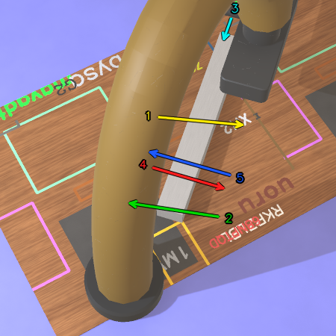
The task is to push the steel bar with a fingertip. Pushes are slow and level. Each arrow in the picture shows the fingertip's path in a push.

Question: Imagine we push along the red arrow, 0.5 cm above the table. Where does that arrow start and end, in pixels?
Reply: From (153, 167) to (222, 188)

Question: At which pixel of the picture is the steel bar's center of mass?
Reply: (202, 123)

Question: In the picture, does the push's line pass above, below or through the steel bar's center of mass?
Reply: Below it

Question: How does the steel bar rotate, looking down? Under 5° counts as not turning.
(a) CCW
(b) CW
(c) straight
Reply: a
